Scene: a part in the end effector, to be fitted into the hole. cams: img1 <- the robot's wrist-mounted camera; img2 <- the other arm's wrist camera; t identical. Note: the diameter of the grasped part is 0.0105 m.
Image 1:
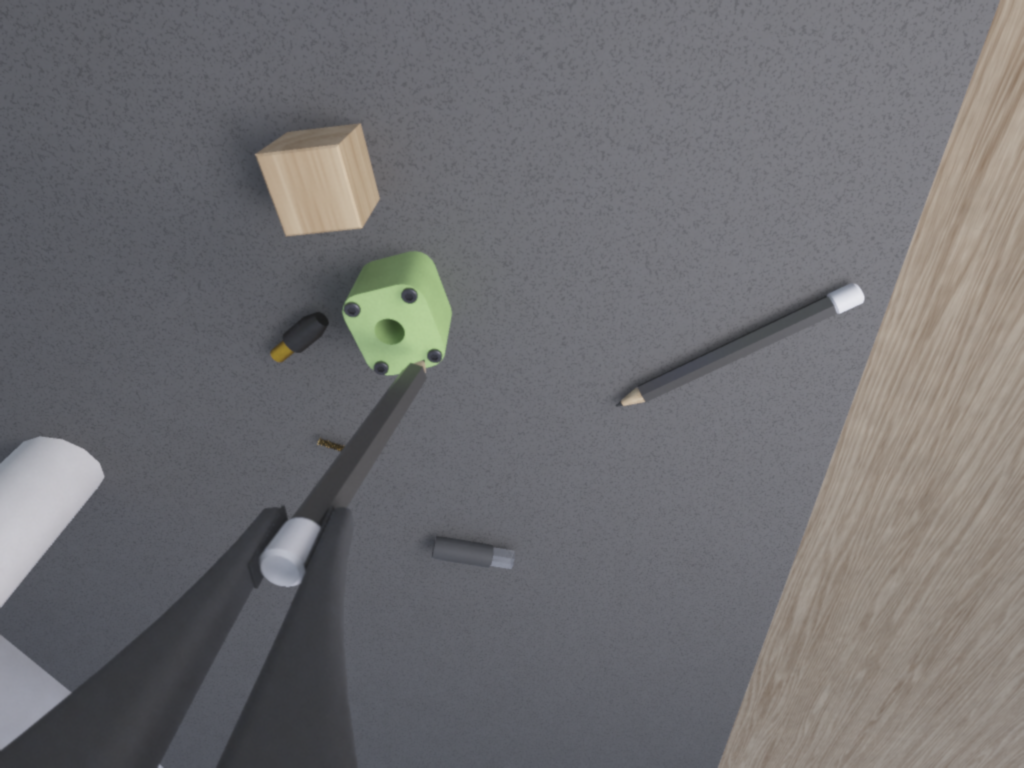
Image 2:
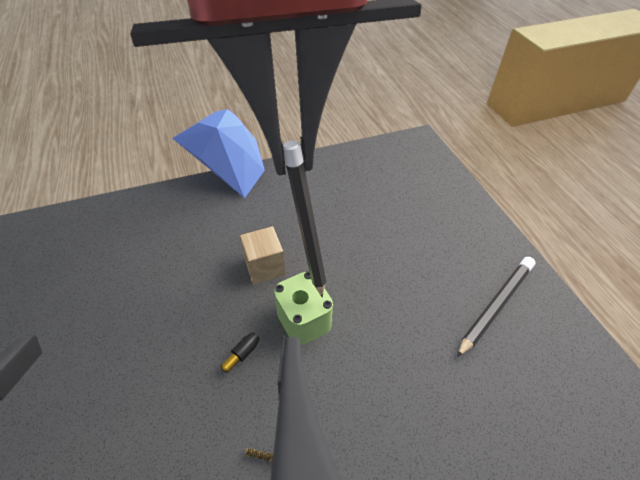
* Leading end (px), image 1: [423, 360]
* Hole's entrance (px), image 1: [389, 331]
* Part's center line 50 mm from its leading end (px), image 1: [387, 413]
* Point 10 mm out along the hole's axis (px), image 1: [385, 344]
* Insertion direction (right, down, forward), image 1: [0.00, -0.60, 0.80]
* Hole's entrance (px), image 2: [300, 297]
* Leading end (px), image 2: [322, 297]
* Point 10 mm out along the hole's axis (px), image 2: [299, 290]
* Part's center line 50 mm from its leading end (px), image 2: [311, 246]
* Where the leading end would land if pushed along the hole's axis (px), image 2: [322, 303]
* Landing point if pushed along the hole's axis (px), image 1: [426, 349]
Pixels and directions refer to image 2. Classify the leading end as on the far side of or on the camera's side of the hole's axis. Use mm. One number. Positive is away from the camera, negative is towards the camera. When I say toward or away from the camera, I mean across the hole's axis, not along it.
-5.5
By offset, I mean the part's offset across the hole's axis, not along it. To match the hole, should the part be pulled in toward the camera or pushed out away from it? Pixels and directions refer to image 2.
Pushed out
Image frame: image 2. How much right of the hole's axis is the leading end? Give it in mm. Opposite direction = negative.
16.6
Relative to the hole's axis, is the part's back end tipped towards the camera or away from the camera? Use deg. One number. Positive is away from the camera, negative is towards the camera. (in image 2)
11
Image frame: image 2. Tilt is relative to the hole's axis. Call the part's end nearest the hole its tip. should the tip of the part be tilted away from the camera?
yes
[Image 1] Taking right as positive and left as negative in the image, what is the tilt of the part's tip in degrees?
10°
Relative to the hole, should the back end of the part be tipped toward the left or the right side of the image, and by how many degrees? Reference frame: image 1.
Toward the right side, 10 degrees
